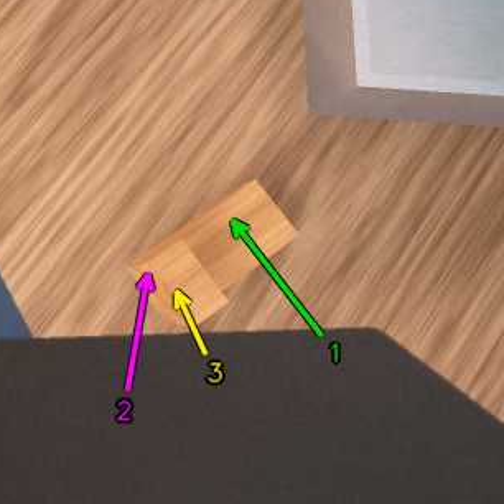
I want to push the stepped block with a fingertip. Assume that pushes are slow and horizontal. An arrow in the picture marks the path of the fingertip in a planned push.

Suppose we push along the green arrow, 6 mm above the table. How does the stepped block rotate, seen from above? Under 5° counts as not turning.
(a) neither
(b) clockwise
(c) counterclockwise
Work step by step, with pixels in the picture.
The push goes from (320, 334) to (233, 221).
In the picture, it goes mostly up.
The center of mass is at (203, 258). Projected to the push's height, it's at (197, 260).
The push's line passes right of the center of mass.
Pushing up, right of the center of mass, turns it counterclockwise.
Answer: c
